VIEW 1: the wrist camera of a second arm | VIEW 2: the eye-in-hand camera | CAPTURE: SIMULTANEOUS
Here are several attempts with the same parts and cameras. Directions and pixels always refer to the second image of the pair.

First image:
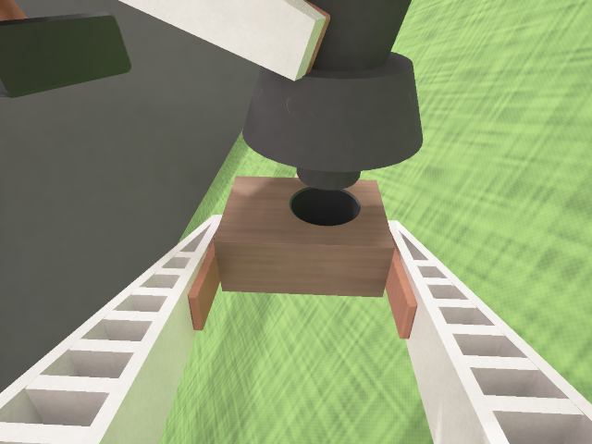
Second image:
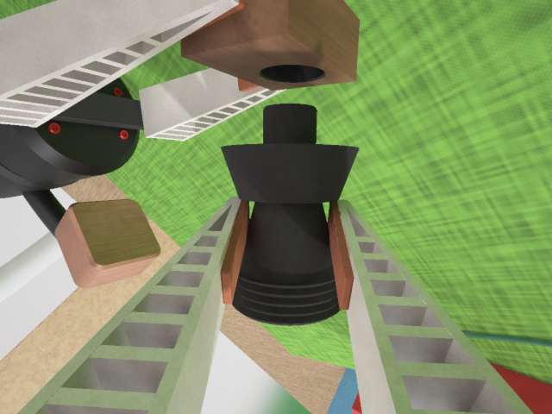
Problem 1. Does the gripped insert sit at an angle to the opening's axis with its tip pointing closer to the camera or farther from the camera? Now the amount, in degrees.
Farther, 1°
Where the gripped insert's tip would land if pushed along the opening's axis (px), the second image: [291, 74]

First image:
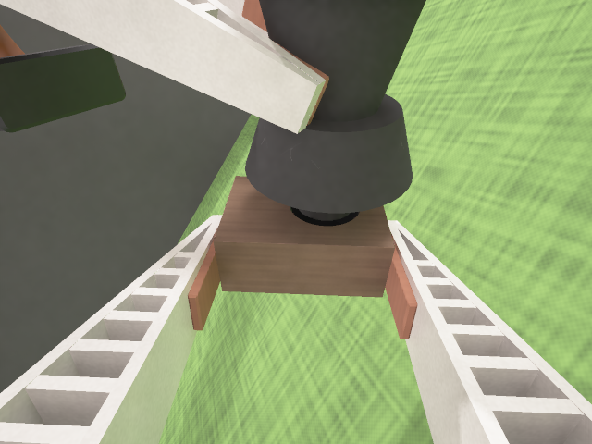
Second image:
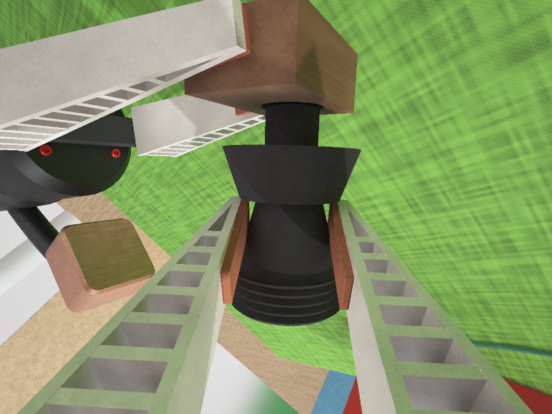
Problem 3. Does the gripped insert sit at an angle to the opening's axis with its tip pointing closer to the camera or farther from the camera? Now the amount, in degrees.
0°
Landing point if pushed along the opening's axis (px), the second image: [292, 107]

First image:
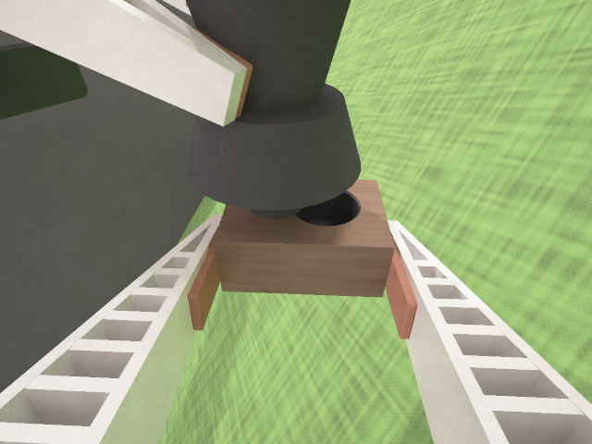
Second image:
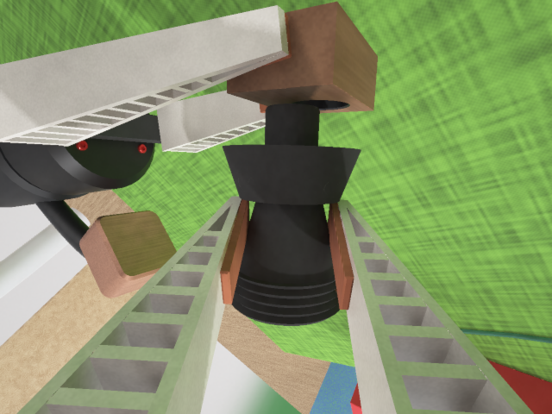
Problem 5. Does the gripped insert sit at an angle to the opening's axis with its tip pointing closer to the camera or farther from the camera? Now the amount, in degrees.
0°
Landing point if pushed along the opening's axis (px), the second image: [292, 99]
